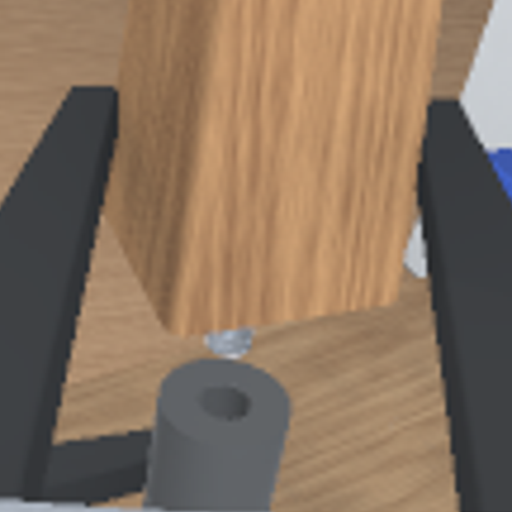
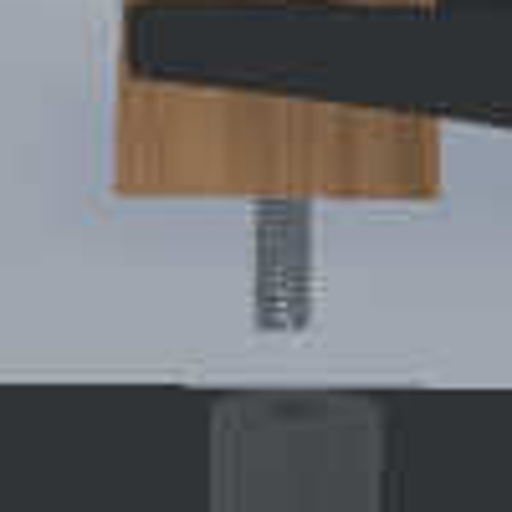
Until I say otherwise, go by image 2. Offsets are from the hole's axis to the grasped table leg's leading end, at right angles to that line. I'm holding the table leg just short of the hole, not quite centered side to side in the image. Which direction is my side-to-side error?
Leftward.
